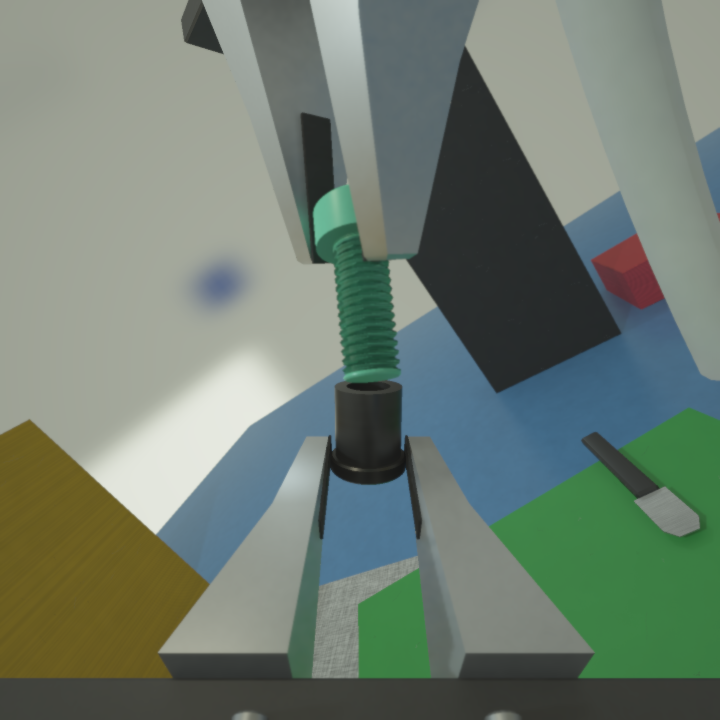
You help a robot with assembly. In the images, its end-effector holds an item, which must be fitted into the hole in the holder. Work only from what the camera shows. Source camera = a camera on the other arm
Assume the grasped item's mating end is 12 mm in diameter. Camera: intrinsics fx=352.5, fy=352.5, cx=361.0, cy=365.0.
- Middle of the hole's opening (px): (368, 385)
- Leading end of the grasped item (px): (372, 378)
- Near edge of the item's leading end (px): (371, 374)
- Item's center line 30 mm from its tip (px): (358, 240)
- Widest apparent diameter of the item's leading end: 58 px
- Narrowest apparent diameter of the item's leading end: 8 px
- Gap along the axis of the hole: 9.2 mm
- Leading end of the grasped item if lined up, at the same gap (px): (368, 355)
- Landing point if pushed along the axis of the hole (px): (372, 422)
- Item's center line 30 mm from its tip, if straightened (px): (373, 220)
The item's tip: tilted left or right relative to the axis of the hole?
Right
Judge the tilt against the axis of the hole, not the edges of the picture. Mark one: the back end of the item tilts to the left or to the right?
left
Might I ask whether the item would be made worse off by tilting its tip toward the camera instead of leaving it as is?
Yes
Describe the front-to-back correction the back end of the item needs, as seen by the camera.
Leaning toward the camera
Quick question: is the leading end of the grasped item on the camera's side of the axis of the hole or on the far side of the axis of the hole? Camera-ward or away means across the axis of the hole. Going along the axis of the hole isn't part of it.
Camera's side
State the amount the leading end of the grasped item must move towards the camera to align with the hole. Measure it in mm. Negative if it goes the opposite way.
-32.9
